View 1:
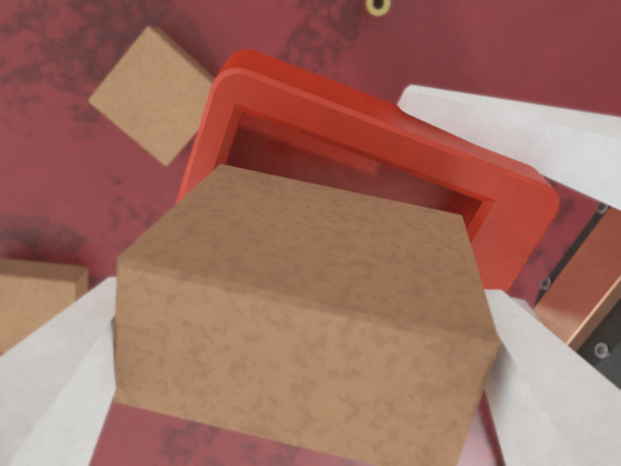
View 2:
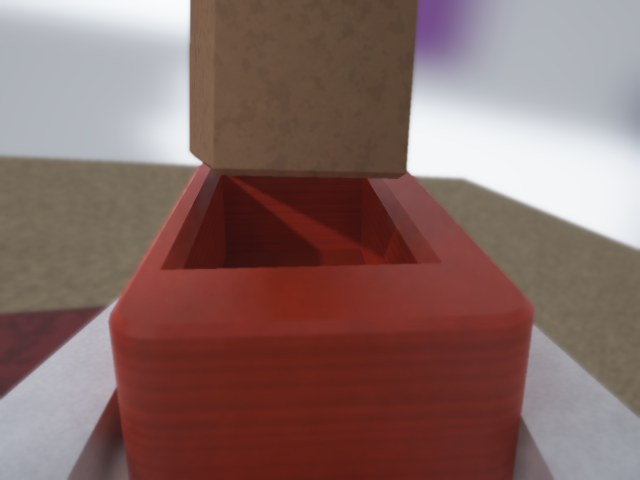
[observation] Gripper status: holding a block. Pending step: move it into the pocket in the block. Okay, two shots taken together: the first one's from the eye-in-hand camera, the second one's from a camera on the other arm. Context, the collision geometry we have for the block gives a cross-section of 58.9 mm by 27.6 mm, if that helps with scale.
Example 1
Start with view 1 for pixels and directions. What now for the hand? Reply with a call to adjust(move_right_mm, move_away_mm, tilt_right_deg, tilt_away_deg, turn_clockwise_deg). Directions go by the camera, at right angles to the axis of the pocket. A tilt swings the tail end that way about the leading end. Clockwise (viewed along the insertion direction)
adjust(3.3, -2.8, 7, 6, 11)

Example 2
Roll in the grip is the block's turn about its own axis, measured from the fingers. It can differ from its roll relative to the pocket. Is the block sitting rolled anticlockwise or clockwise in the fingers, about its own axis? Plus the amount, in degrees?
Clockwise, 8°
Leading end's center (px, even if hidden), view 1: (329, 239)
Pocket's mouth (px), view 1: (341, 218)
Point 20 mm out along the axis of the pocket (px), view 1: (344, 257)
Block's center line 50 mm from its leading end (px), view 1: (297, 350)
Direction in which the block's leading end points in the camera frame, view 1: [0.14, -0.36, 0.92]
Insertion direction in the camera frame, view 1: [0.01, -0.46, 0.89]
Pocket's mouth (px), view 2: (296, 198)
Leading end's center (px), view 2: (274, 165)
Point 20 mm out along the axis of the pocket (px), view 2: (294, 88)
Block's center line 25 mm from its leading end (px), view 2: (277, 23)
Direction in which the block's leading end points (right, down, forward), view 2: [-0.04, 0.98, 0.17]
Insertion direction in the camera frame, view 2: [0.00, 0.95, 0.33]
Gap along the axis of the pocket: 6 mm
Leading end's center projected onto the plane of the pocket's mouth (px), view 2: (274, 196)
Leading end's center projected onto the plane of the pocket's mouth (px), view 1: (328, 228)

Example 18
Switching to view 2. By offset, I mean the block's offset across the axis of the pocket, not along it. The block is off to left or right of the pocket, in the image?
Left
